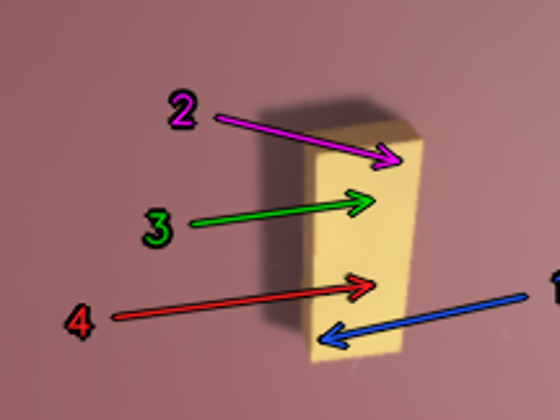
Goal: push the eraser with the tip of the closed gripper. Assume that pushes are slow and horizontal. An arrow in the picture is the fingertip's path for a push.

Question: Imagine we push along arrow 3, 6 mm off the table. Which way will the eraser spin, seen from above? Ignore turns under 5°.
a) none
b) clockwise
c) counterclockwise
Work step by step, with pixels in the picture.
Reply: The push goes from (192, 224) to (370, 200).
In the picture, it goes mostly right.
The center of mass is at (355, 248).
The push's line passes above the center of mass.
Pushing right, above the center of mass, turns it clockwise.
Answer: b
